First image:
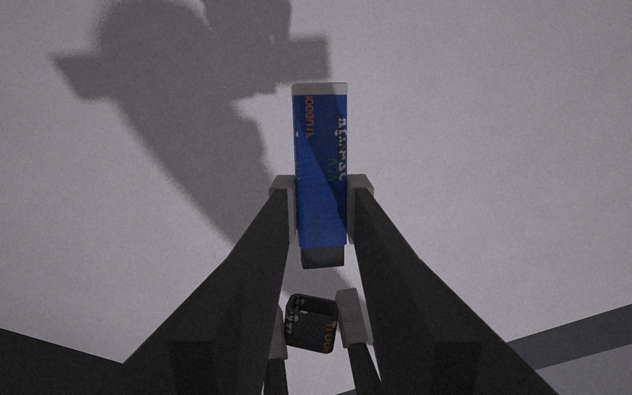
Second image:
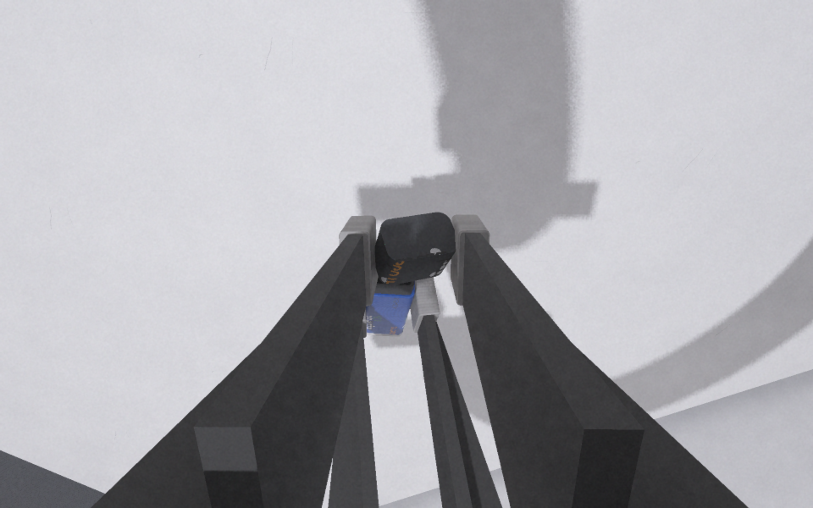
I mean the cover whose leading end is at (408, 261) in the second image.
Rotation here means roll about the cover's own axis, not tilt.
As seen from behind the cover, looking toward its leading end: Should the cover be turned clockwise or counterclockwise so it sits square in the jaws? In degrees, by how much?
Clockwise, 17°
